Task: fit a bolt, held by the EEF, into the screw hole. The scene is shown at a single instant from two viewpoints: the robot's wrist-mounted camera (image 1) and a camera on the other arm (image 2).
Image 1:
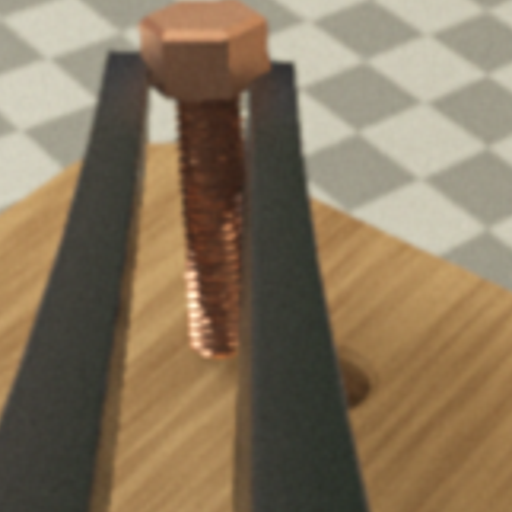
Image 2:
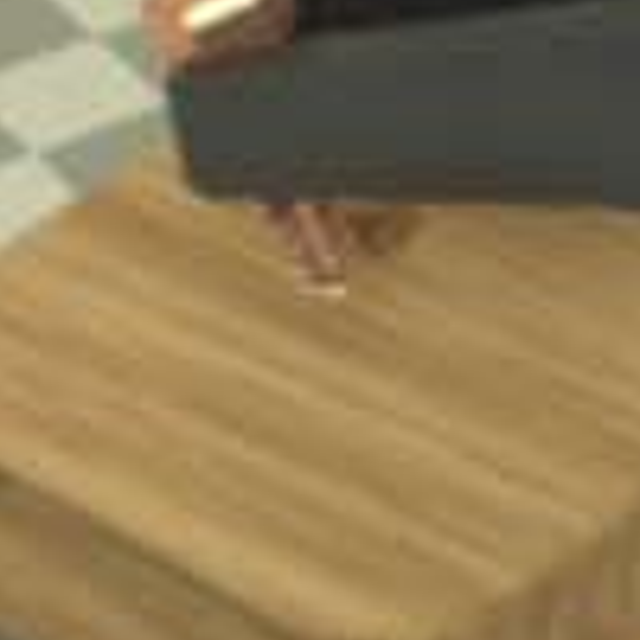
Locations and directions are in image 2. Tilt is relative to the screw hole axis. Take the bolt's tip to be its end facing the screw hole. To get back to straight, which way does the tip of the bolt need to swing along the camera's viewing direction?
Toward the camera
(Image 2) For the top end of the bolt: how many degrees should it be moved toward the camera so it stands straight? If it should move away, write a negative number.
-5°
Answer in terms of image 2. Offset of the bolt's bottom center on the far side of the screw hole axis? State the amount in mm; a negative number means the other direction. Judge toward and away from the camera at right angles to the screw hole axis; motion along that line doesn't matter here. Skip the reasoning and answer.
-9.3
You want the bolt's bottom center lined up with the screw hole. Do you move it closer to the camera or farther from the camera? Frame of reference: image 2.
Farther
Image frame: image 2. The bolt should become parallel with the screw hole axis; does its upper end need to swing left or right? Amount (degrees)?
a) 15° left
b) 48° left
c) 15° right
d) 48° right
c
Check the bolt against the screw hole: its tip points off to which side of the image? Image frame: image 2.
Right
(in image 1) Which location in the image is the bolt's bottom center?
(223, 343)
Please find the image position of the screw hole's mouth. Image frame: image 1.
(330, 377)
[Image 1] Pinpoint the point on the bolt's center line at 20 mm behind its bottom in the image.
(210, 132)
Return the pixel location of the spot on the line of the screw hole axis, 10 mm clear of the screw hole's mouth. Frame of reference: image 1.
(342, 292)
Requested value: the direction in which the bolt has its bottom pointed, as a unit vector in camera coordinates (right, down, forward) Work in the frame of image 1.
[0.09, 0.95, 0.28]
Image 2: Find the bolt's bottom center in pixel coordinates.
(332, 273)
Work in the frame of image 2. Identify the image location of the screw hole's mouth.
(369, 223)
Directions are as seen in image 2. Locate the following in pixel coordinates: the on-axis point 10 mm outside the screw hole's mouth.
(363, 118)
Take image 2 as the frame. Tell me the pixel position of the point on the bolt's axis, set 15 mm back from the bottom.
(271, 129)
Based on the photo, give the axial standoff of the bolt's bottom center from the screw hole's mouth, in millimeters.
2.1
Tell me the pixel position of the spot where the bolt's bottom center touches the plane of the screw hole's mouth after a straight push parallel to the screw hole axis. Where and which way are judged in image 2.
(334, 295)
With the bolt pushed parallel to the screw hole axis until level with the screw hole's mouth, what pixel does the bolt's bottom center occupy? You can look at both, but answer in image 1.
(221, 360)
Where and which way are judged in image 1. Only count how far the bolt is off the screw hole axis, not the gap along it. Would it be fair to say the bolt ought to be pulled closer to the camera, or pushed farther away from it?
pulled
